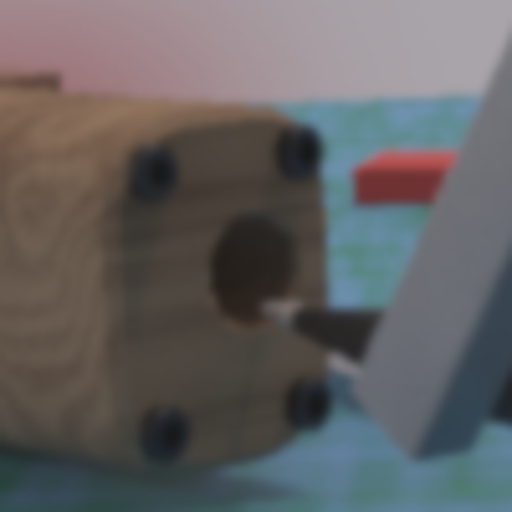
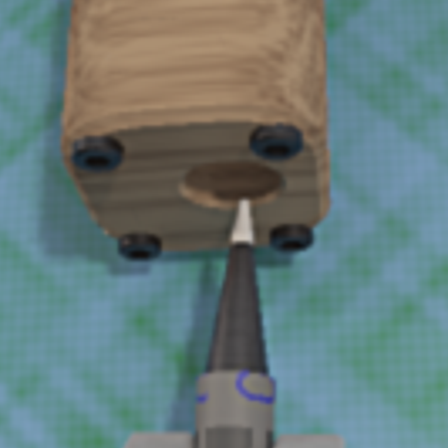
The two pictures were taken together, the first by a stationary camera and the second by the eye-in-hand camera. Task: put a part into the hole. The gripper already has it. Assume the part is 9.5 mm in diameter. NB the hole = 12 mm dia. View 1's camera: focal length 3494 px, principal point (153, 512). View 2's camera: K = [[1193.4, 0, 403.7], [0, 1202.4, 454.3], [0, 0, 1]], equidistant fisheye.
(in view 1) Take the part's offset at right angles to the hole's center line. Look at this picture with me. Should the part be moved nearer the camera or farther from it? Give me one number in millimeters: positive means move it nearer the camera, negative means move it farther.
+1.9 mm
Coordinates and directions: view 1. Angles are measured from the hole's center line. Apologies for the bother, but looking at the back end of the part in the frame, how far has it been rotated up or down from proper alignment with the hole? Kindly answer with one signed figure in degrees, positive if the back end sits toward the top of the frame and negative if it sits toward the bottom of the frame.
-5°
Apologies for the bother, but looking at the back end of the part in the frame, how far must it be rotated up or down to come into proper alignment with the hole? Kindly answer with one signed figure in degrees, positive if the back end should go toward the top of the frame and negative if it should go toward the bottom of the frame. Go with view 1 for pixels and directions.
+5°
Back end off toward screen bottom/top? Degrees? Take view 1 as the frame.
Toward screen bottom, 5°
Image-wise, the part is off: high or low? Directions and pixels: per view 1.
Low
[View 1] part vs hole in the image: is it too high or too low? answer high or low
low
